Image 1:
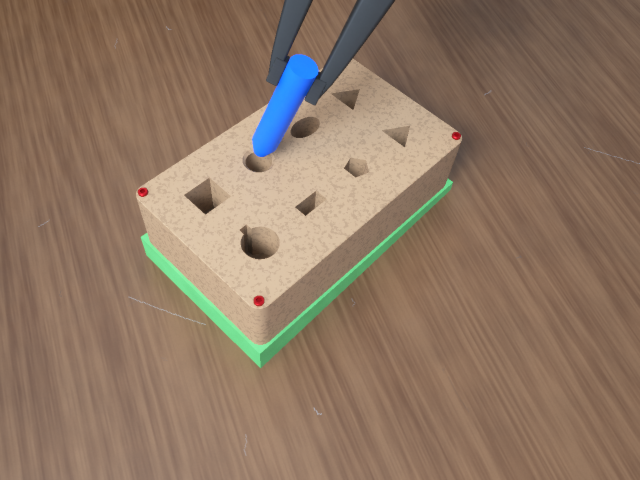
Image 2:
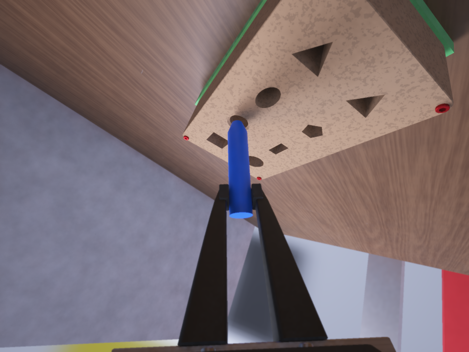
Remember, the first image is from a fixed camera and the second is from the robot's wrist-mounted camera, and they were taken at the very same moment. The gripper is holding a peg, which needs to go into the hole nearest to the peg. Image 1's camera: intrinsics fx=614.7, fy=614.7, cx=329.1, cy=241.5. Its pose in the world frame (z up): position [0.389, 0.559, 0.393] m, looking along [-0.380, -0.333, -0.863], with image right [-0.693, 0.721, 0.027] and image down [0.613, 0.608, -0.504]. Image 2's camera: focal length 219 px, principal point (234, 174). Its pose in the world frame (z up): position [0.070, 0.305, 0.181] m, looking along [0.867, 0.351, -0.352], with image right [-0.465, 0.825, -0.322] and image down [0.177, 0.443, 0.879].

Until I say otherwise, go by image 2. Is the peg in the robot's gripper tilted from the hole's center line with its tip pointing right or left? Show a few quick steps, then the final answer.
Tip at (237, 123)
50 mm back along its center line: (239, 174)
If it were straight, that would be at (219, 172)
The difference has a component of 19.7 px right
At about 1.26 px/mm, that's 19.7 / 1.26 = 15.6 mm
Its rear end leans asin(15.6 / 50) = 18° that way, so its tip points left
So: Left

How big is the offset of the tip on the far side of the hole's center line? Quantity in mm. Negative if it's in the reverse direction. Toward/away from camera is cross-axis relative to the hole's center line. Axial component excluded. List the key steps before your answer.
Image 2: tip at (237, 123), hole at (238, 123)
Image 1: tip at (260, 151), hole at (258, 159)
Let g be the gap along the axis, d the offset away from image 2's camera, and s the offset to the right in image 2
s ≈ -1.0 mm
In image 2 it looks 0.5 mm out along the axis: 0.8 g + 0.6 d = 0.5
In image 1 it looks 5.7 mm out along the axis: 0.65 g - 0.66 d - 0.38 s = 5.7
Solving: g = 3.8 mm, d = -4.3 mm
So: -4.3

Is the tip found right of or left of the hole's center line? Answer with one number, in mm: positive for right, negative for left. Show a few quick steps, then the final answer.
Tip at (237, 123), hole at (238, 123)
Gap along the axis ≈ 3.9 mm
Pushed straight in, it lands at (238, 120)
Its miss has a component of 1.1 px left
Scale that way ≈ 1.11 px/mm
Offset = 1.1 / 1.11 = 1.0 mm
So: -1.0

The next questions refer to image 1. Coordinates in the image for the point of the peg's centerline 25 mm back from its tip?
(271, 128)

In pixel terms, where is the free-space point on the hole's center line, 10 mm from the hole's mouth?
(258, 149)

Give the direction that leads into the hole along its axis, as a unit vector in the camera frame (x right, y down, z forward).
[-0.08, 0.55, 0.83]

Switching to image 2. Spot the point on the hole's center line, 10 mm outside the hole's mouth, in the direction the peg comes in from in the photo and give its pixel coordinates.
(235, 132)

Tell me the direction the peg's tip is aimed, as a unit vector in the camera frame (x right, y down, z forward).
[-0.03, -0.90, 0.42]

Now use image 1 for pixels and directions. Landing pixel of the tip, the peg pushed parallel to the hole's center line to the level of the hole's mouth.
(260, 155)

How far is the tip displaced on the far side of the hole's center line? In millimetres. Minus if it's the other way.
4.2

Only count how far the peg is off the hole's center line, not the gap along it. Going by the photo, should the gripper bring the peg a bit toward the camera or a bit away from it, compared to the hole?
A bit toward the camera, 4.2 mm.
